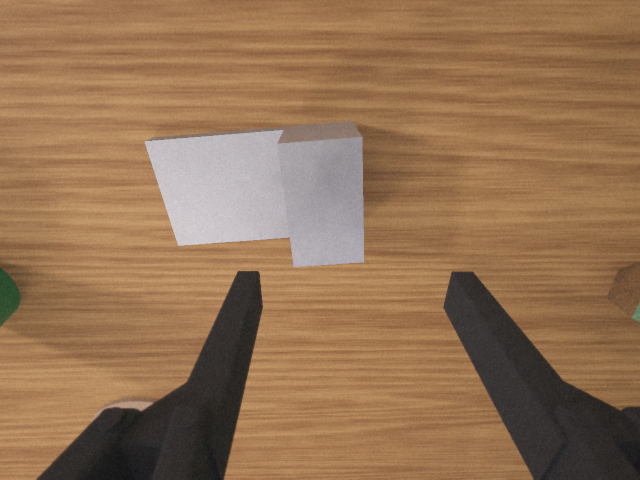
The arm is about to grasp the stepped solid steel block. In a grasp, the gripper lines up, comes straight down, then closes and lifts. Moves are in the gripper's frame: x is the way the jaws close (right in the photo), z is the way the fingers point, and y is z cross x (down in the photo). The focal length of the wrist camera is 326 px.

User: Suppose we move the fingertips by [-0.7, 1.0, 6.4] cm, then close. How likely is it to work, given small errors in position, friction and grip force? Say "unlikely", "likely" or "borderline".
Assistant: borderline

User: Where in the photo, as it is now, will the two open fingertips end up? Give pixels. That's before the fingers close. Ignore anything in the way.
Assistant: [267, 233] and [390, 234]

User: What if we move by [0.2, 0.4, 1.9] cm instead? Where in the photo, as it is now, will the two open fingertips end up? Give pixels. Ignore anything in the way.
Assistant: [273, 270] and [434, 271]

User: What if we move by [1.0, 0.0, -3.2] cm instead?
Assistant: [280, 359] and [522, 358]

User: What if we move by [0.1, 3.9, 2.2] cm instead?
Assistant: [275, 327] and [416, 327]

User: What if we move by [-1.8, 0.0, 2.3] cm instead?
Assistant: [227, 257] and [386, 257]

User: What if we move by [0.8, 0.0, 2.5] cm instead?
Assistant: [289, 255] and [446, 256]

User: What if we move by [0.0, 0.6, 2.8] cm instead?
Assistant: [271, 263] and [422, 264]

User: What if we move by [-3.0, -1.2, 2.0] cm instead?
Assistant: [191, 235] and [360, 236]

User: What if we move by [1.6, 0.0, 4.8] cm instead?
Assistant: [308, 231] and [445, 231]
